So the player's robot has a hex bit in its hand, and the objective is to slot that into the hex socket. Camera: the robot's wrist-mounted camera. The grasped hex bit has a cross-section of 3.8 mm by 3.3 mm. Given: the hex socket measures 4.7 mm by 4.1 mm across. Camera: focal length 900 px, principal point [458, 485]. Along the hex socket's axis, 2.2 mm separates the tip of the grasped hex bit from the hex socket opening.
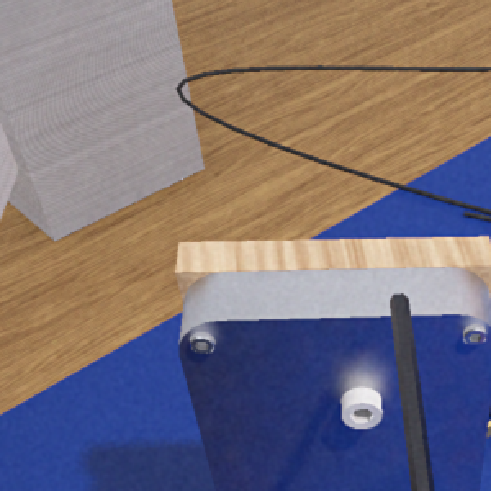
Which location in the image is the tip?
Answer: [398, 299]
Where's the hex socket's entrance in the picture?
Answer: [362, 416]
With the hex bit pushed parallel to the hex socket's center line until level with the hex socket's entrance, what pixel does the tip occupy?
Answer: [398, 291]
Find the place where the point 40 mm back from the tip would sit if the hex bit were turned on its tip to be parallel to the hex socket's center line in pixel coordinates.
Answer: [413, 463]
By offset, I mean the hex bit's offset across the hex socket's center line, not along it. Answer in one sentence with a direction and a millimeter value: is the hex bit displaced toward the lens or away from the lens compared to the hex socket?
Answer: It is displaced 36.2 mm toward the lens.
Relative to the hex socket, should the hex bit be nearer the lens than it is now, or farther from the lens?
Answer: Farther
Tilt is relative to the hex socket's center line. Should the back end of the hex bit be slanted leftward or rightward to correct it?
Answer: It should be slanted leftward.
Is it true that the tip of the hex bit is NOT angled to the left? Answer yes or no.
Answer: no
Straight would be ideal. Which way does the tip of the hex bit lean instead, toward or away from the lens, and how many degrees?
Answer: Toward the lens, 1.7°
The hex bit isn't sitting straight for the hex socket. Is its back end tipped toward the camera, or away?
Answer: Away
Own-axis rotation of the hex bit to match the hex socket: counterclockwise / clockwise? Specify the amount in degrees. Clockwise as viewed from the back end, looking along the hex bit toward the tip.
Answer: Unclear from this view: somewhere between 22.0 degrees clockwise and 13.0 degrees counterclockwise. I'd look again from closer, or from another side.
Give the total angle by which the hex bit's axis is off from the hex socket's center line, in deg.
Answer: 2.3 degrees
